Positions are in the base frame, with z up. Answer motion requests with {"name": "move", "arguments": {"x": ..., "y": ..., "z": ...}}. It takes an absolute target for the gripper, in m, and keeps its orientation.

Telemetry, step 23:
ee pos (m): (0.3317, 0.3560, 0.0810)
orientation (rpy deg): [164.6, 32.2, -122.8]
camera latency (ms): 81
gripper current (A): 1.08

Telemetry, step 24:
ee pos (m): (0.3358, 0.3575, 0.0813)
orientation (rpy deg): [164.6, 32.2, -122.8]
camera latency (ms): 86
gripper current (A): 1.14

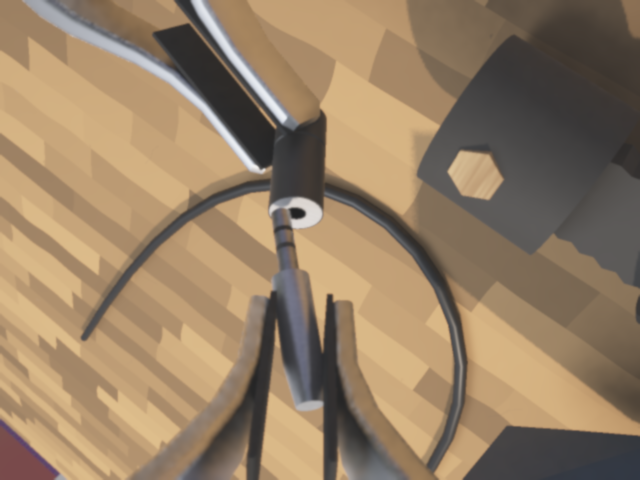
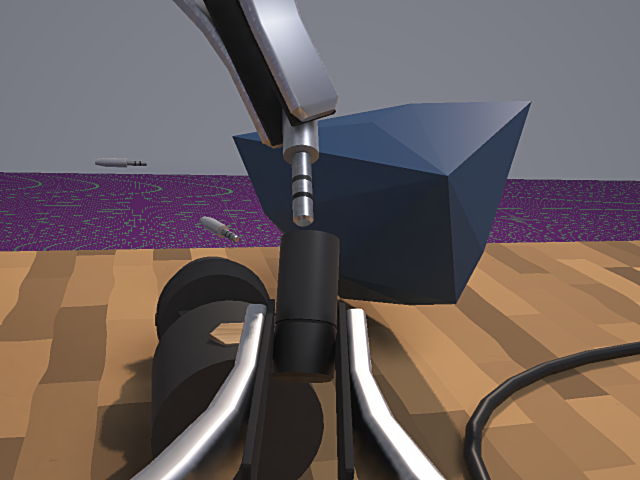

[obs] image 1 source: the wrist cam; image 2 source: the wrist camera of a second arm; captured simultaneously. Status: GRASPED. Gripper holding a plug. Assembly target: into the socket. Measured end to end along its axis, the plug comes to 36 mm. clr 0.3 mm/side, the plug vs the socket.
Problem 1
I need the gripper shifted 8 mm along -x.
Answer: {"name": "move", "arguments": {"x": 0.3278, "y": 0.3575, "z": 0.0813}}
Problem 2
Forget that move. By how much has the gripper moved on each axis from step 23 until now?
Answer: (0.0041, 0.0015, 0.0003)
